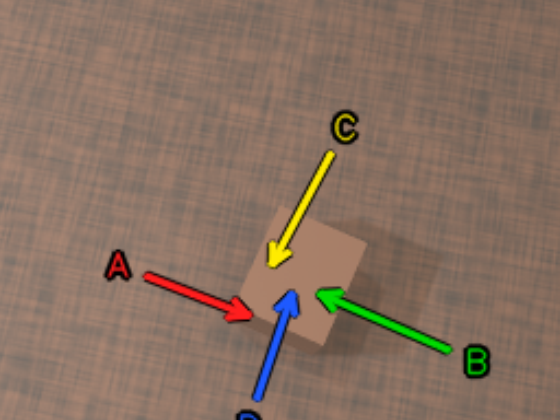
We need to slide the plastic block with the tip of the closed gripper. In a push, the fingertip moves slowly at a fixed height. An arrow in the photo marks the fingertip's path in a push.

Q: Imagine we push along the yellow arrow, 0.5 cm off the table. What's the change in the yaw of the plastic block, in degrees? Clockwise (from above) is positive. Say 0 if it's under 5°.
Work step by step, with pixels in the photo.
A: The push goes from [330, 154] to [272, 263].
In the photo, it goes mostly down.
The center of mass is at [296, 282]. Projected to the push's height, it's at [294, 286].
The push's line passes left of the center of mass.
Pushing down, left of the center of mass, turns it counterclockwise.
Answer: -39
